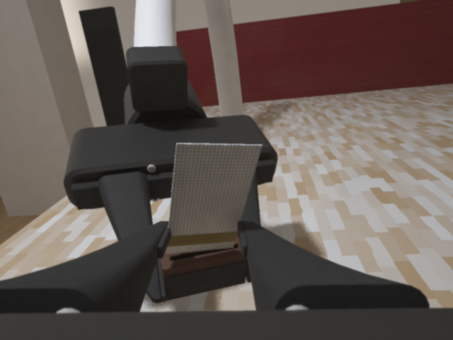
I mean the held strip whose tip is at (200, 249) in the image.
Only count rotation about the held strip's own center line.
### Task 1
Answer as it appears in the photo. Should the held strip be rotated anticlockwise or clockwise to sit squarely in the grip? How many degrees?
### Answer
14 degrees clockwise
